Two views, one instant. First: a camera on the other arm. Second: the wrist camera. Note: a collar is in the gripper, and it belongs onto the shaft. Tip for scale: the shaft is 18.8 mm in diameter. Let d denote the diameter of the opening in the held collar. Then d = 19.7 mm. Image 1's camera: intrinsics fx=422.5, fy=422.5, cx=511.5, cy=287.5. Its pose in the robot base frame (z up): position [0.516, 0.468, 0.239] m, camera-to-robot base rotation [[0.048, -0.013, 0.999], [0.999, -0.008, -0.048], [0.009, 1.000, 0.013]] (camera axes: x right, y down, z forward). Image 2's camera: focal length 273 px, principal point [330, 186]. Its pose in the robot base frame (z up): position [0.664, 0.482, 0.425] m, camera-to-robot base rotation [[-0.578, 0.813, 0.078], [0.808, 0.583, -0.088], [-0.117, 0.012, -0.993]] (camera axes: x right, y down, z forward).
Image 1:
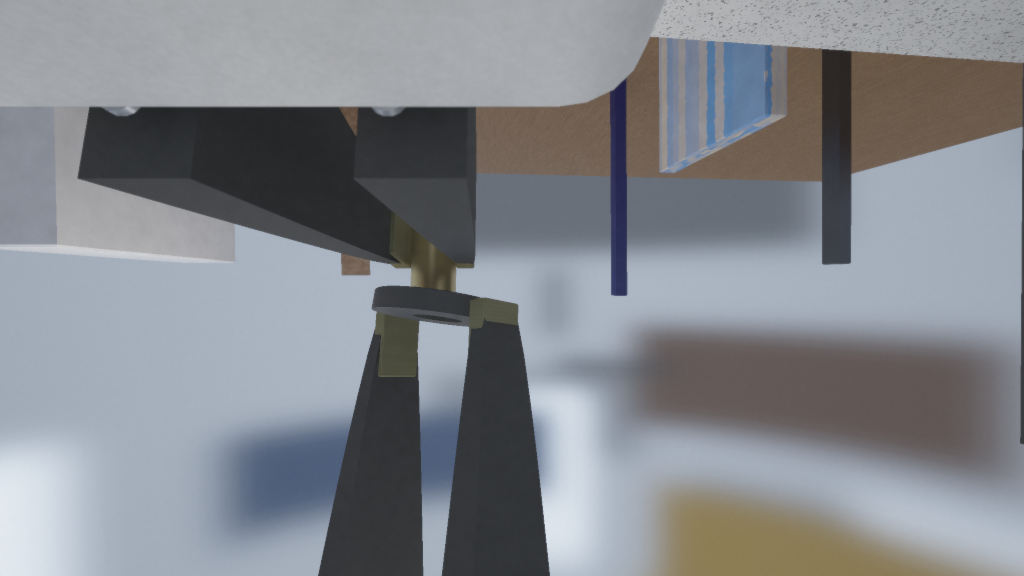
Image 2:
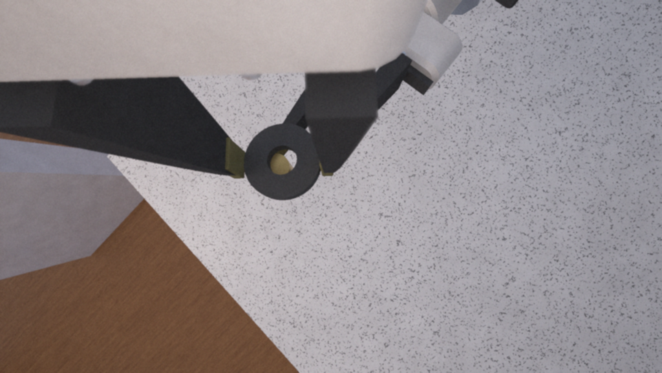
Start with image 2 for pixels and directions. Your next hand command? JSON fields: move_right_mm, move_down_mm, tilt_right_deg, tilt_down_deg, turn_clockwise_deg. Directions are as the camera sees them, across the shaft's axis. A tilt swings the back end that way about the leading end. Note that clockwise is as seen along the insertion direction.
{"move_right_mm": -6.6, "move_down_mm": 1.7, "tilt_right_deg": 5, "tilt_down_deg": 5, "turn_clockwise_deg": 0}
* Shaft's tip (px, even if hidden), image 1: [433, 293]
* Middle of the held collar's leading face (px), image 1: [440, 299]
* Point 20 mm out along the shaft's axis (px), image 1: [431, 342]
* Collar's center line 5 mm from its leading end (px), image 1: [438, 311]
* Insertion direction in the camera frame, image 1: [0.00, -0.99, 0.16]
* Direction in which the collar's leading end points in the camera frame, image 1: [0.12, -0.98, 0.18]
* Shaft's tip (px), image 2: [275, 166]
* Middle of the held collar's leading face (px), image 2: [284, 163]
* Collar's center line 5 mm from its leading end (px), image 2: [282, 161]
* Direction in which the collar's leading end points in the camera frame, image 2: [0.09, 0.22, 0.97]
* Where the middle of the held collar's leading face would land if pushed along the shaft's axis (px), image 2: [285, 164]
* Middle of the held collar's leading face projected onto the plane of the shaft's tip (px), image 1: [440, 291]
